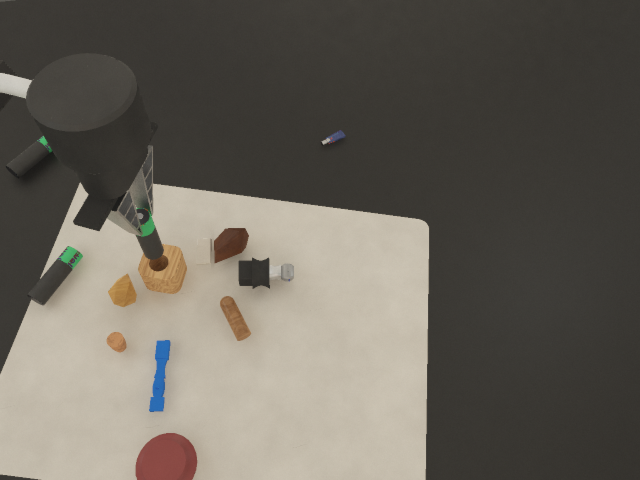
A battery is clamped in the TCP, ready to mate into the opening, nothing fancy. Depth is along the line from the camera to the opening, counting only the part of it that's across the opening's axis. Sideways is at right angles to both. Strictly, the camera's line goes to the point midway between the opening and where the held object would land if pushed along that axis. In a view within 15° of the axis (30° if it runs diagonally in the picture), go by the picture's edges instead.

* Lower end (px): [153, 251]
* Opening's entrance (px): [158, 262]
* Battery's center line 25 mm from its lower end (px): [149, 239]
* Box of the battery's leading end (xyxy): [143, 242, 163, 259]
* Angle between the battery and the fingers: 1 degree
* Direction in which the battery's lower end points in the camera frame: [-0.07, 0.49, 0.87]
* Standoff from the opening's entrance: 27.1 mm

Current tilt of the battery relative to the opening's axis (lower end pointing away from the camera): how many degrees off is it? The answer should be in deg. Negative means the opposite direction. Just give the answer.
0
